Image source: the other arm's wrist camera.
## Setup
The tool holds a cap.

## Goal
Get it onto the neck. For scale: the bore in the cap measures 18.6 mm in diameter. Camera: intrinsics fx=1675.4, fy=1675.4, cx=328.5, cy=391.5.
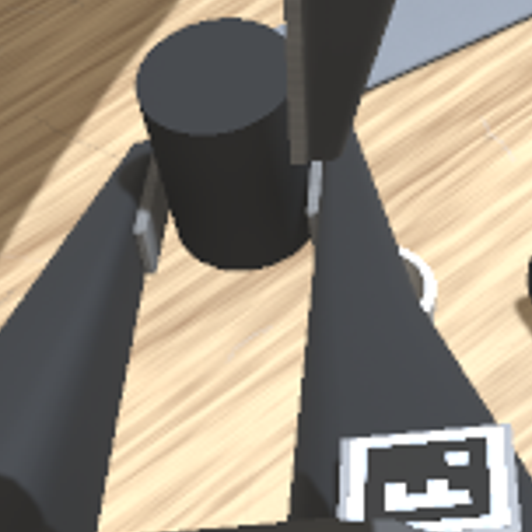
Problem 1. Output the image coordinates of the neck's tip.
[378, 286]

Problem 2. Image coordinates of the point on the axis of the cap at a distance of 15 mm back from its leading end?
[233, 147]

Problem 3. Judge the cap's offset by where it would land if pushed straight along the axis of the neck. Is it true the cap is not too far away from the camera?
No

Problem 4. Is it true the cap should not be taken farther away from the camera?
Yes

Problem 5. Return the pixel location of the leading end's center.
[249, 214]

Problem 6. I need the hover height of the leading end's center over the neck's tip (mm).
3

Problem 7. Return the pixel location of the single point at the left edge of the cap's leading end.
[176, 222]

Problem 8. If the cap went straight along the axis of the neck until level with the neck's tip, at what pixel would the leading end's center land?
[250, 226]
